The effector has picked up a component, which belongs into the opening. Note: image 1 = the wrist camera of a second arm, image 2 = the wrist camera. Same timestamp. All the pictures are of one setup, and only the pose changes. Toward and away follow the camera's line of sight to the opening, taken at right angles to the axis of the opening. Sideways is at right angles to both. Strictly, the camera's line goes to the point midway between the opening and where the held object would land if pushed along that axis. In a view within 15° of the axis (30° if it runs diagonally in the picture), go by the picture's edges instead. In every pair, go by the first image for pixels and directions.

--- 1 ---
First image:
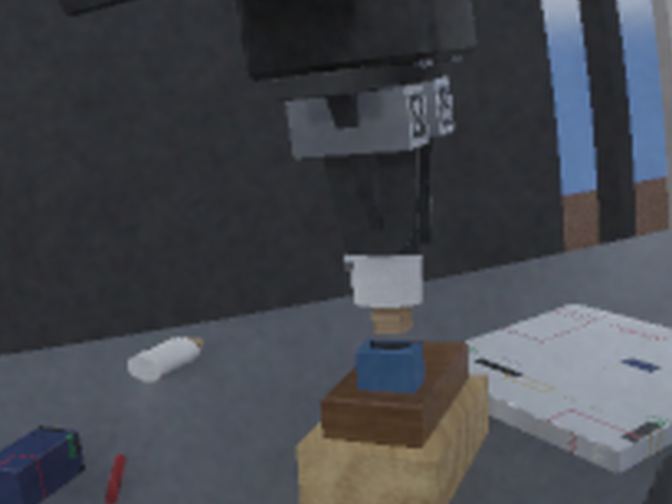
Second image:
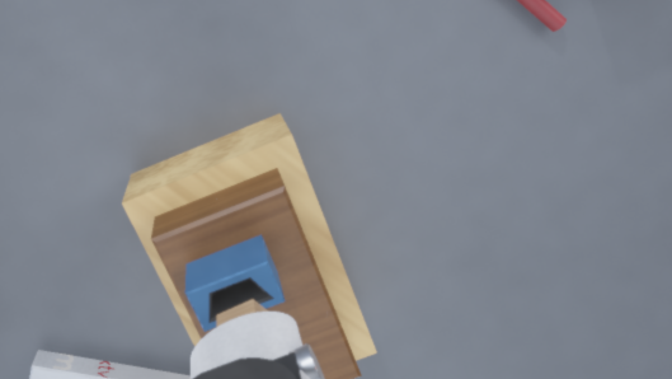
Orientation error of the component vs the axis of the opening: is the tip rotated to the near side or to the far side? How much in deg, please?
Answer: 0 deg
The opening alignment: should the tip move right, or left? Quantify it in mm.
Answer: Left, 0.7 mm
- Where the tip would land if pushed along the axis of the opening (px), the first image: (391, 343)

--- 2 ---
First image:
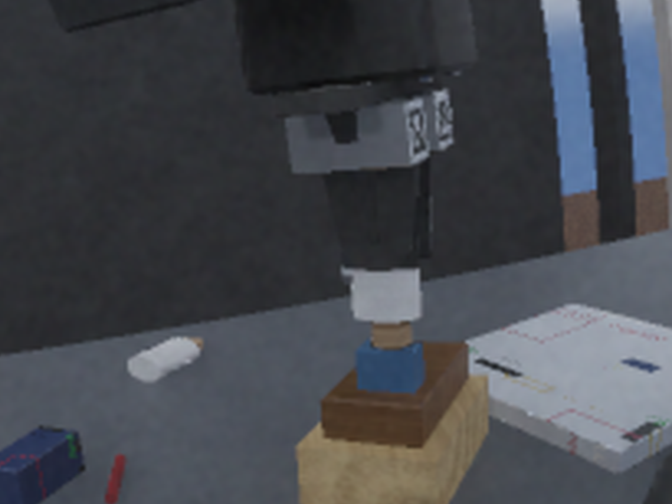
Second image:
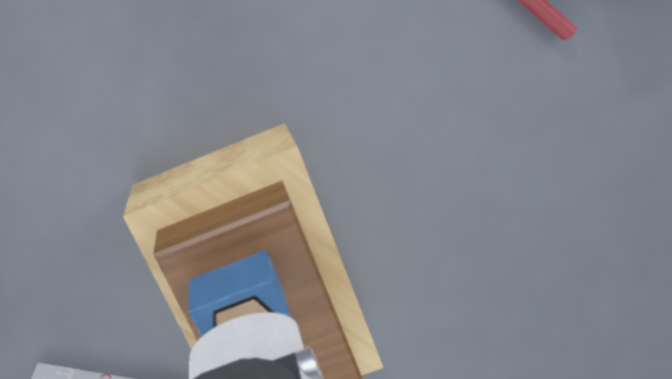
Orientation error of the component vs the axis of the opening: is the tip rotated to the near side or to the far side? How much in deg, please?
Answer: 0 deg
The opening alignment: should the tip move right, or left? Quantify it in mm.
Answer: 0.0 mm
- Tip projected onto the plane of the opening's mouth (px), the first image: (389, 345)

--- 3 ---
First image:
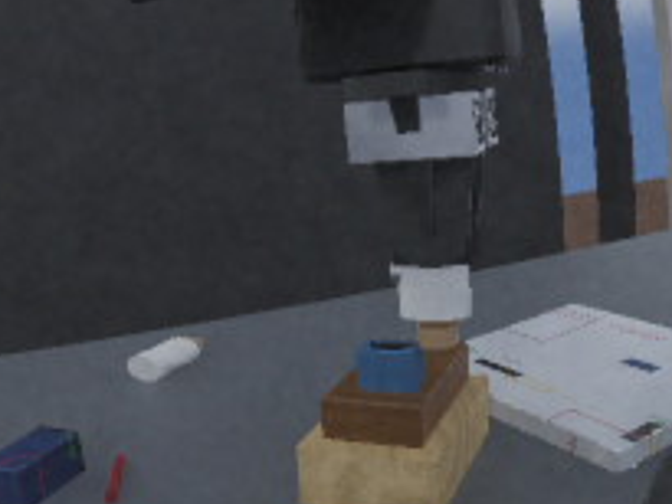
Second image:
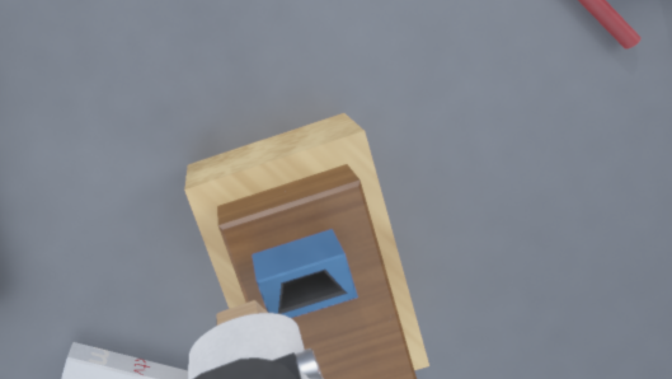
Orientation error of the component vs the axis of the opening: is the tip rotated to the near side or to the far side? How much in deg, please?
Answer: Near side, 3 deg
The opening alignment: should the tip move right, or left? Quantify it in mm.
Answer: Left, 14.8 mm
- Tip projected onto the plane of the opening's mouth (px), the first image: (436, 346)

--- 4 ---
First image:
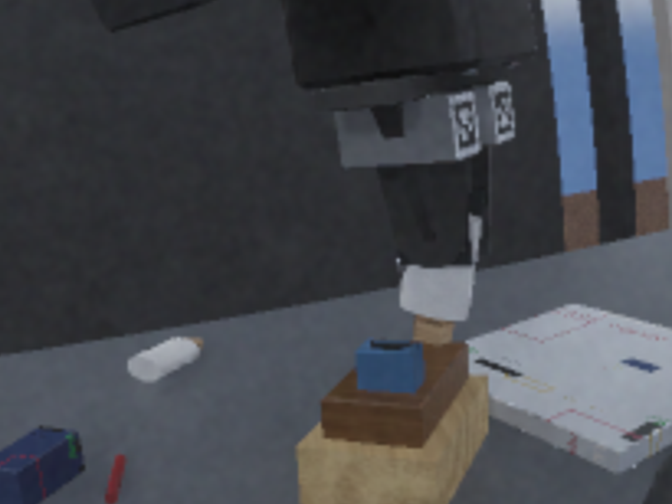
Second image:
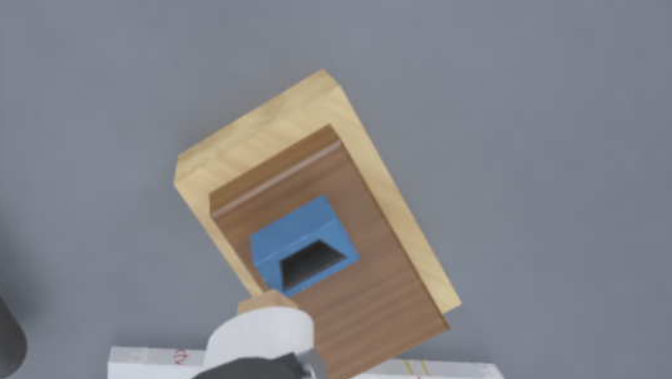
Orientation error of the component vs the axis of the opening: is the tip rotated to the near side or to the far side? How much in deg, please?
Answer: Far side, 4 deg
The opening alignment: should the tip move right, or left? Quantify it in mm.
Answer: Left, 12.6 mm
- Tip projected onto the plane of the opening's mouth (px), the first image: (429, 344)
